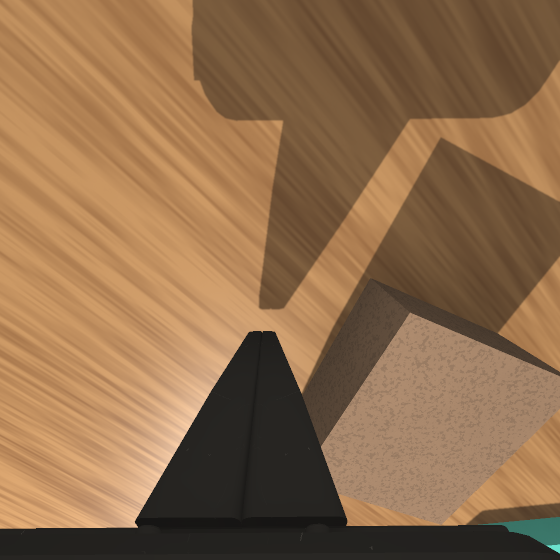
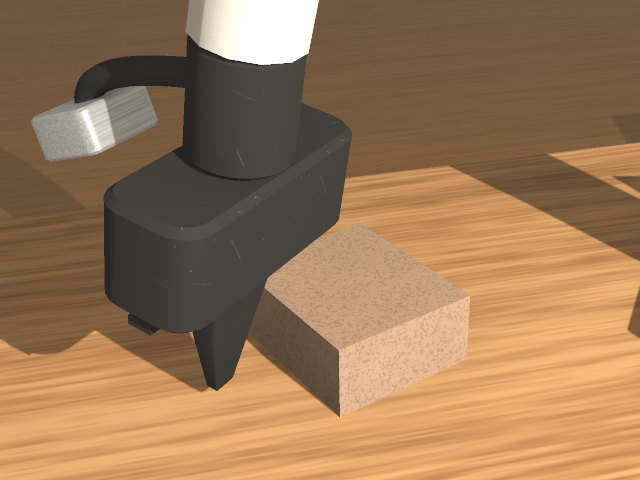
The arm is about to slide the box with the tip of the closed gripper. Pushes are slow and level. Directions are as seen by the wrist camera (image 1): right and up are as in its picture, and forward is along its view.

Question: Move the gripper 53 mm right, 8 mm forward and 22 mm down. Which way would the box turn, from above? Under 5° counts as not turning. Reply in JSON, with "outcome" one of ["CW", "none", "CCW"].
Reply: {"outcome": "none"}
